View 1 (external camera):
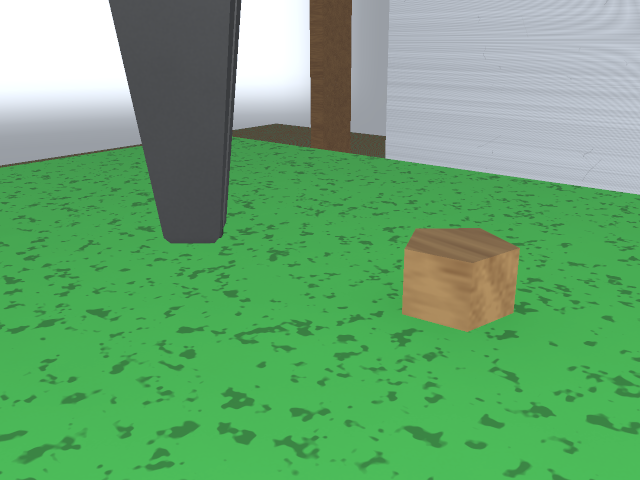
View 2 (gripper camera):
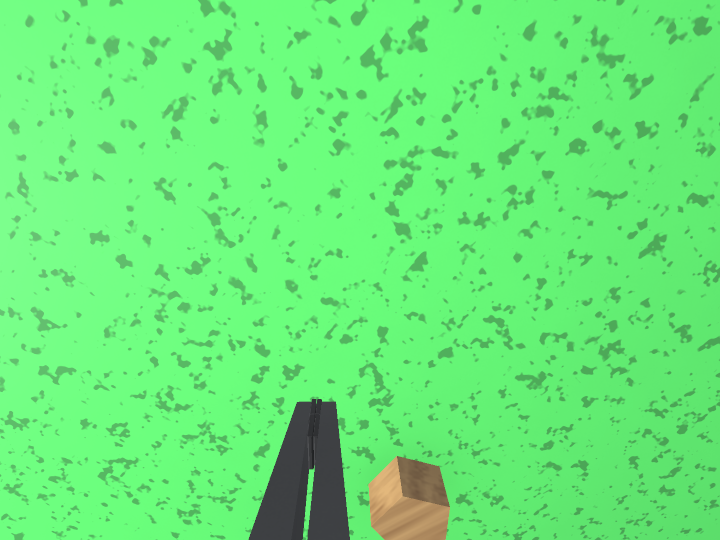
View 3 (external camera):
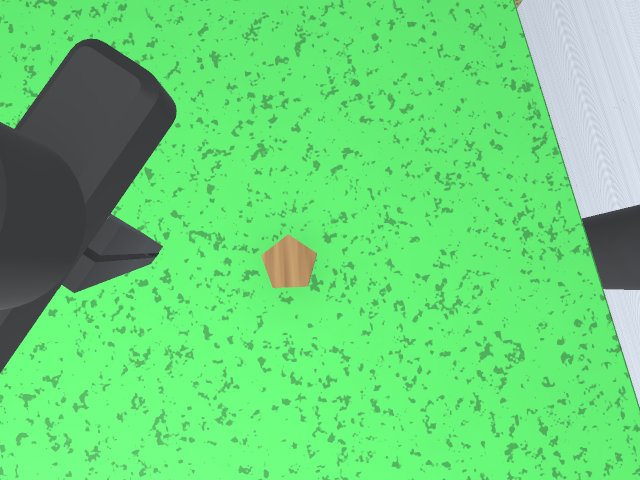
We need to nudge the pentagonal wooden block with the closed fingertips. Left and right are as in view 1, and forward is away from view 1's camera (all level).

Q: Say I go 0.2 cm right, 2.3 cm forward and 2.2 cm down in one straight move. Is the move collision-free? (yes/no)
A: yes
